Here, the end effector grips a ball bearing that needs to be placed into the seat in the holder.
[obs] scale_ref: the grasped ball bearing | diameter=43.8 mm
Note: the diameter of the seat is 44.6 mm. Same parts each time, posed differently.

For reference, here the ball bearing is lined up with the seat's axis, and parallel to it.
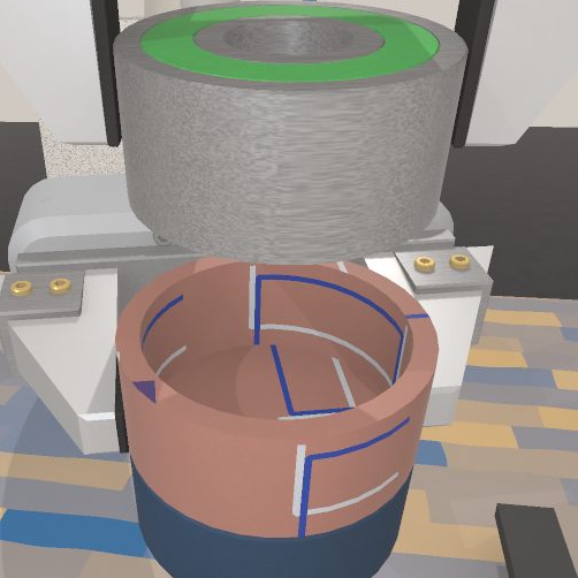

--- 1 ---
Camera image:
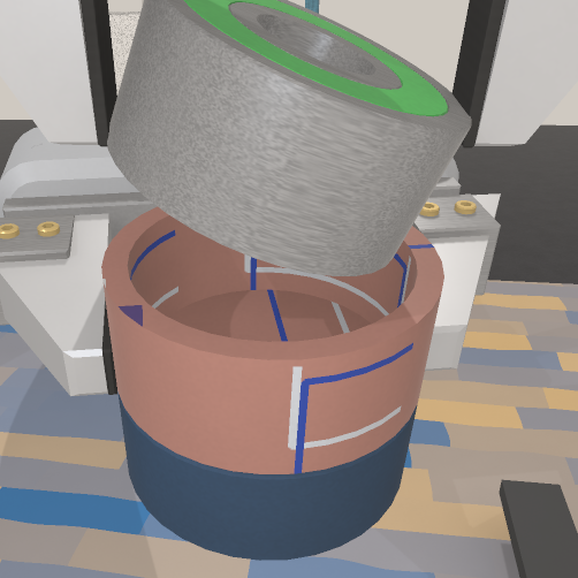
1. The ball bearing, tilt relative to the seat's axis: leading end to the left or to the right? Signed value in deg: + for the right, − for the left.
-21
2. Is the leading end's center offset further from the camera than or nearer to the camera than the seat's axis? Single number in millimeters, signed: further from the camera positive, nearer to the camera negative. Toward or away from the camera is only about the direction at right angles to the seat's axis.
-1.9
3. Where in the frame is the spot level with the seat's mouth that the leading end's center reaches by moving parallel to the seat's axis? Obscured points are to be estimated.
(255, 262)
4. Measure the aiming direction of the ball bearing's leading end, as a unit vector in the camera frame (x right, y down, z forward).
[-0.36, 0.74, 0.58]

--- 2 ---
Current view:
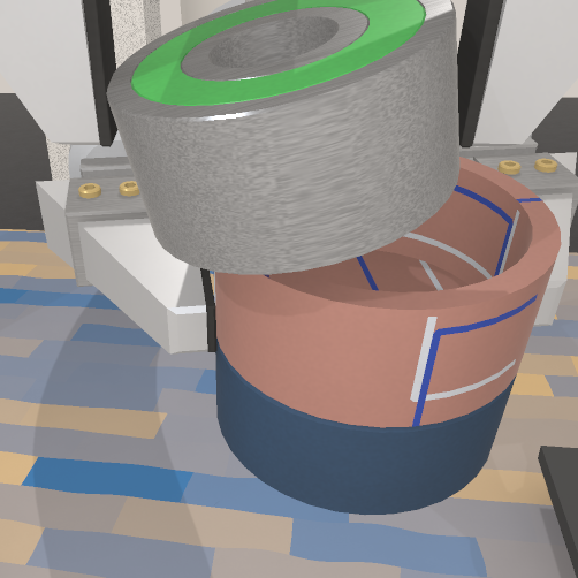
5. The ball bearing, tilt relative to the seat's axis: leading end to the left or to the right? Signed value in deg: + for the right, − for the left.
13
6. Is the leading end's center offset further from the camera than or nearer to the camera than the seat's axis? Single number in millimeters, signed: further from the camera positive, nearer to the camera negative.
-7.2
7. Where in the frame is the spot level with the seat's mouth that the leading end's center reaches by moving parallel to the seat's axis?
(296, 227)
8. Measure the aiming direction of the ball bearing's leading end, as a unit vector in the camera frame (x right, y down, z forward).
[0.23, 0.74, 0.63]

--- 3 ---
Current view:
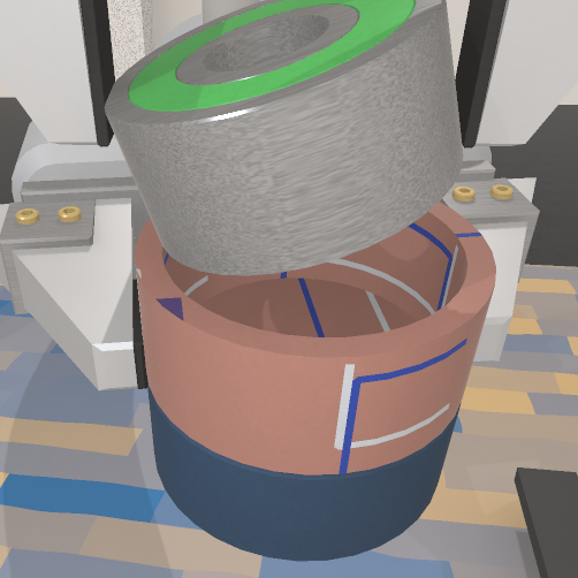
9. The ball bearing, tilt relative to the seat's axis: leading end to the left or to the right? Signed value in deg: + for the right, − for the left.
17
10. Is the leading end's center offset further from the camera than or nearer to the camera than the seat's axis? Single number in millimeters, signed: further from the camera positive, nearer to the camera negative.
2.0
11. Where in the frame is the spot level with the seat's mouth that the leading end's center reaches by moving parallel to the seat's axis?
(299, 238)
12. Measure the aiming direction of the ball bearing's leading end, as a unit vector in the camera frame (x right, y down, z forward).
[0.30, 0.74, 0.60]

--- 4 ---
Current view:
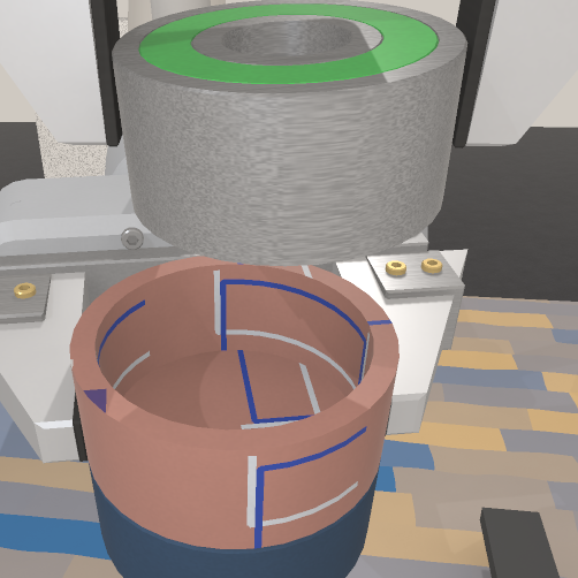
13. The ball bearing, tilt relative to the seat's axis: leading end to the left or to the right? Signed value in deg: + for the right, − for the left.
2
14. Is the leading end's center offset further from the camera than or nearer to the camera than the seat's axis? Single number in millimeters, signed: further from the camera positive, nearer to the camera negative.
2.8
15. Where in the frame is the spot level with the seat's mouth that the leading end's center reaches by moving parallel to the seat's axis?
(278, 325)
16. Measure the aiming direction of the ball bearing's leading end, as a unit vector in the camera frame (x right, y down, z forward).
[0.04, 0.78, 0.62]

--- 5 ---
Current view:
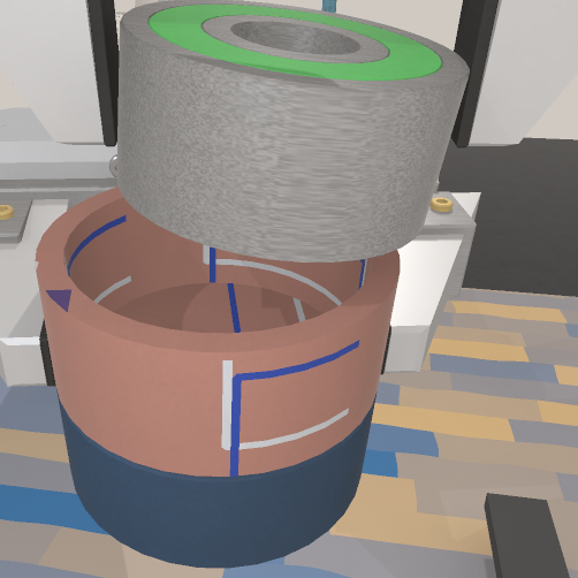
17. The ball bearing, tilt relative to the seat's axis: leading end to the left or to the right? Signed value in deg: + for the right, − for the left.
-5
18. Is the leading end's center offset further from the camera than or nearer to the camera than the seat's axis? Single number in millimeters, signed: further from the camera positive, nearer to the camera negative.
3.0
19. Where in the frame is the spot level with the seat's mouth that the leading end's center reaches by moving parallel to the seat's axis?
(269, 236)
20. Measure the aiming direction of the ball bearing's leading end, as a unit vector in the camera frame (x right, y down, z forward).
[-0.11, 0.80, 0.59]

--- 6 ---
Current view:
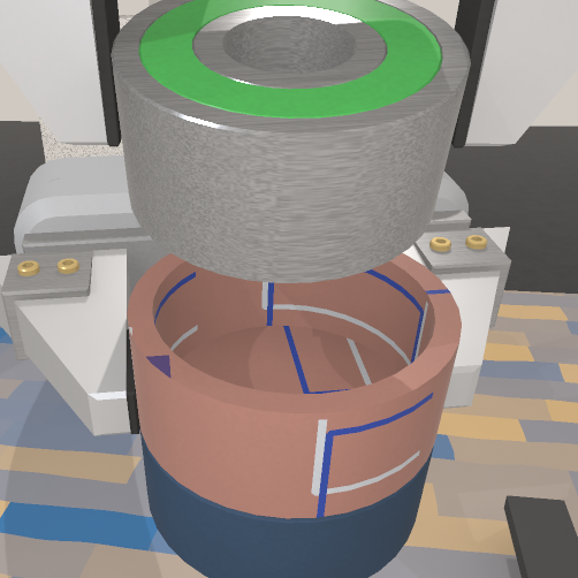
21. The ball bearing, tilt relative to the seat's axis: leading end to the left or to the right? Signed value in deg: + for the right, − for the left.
-1
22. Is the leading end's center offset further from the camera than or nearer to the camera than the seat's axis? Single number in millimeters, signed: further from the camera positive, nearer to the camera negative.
1.4
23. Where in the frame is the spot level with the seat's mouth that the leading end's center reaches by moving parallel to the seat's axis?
(276, 297)
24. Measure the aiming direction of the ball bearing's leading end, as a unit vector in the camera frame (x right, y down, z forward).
[0.00, 0.68, 0.74]

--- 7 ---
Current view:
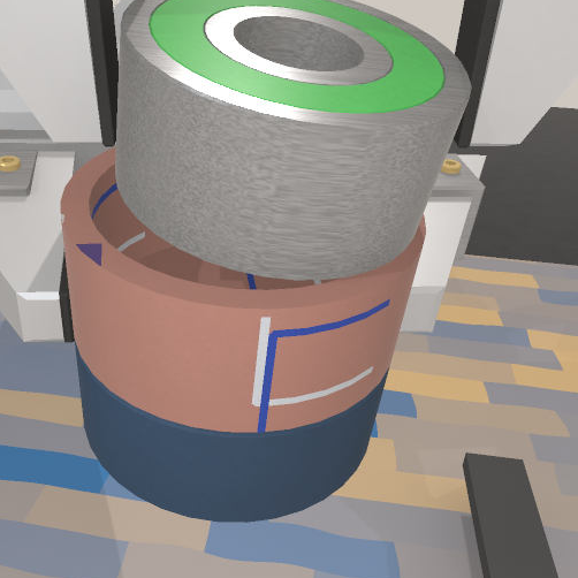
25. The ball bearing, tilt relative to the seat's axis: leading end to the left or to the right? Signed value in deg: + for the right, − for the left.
-5
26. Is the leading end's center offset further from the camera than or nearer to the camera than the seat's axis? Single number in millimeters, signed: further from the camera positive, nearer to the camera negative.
0.9
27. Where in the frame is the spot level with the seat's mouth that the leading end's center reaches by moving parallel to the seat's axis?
(267, 200)
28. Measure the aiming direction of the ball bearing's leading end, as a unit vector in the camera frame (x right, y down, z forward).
[-0.15, 0.70, 0.70]
